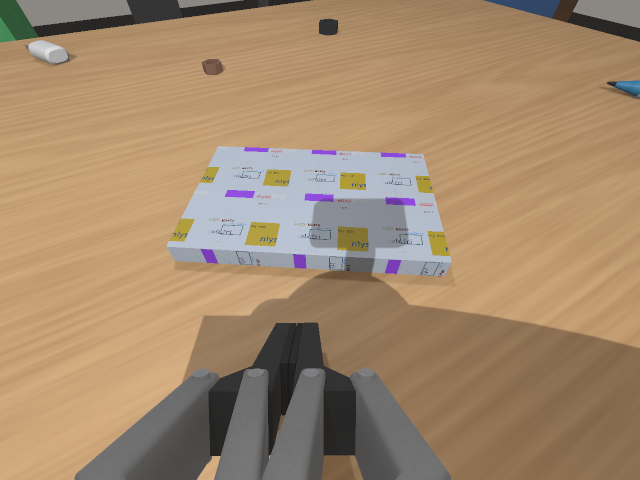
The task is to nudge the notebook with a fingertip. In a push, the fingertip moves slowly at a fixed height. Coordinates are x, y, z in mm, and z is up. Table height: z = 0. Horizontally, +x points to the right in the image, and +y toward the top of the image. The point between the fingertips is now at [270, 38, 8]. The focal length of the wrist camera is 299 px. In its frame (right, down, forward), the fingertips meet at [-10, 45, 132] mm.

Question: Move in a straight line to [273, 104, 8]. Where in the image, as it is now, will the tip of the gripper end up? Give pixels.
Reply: [308, 231]

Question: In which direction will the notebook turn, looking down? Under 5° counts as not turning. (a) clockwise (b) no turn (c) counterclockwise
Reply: b
